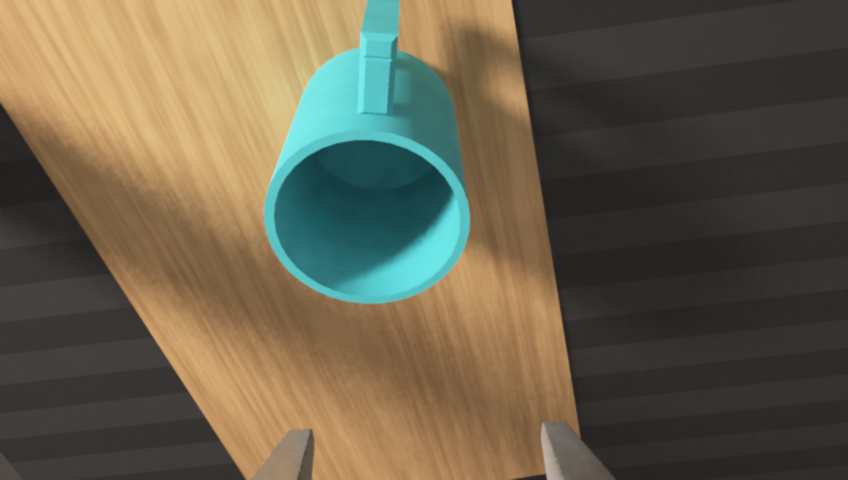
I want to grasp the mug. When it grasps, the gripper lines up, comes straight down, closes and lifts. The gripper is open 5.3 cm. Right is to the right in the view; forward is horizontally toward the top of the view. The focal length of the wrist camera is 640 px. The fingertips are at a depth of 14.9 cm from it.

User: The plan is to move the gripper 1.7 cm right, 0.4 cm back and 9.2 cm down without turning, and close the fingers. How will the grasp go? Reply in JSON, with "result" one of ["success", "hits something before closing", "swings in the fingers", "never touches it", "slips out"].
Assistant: {"result": "never touches it"}

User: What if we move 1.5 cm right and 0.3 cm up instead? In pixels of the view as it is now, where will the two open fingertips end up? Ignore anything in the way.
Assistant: [379, 446] and [611, 439]

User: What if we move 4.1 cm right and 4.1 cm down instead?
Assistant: [474, 316] and [658, 310]

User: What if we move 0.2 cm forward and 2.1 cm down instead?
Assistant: [322, 365] and [528, 358]
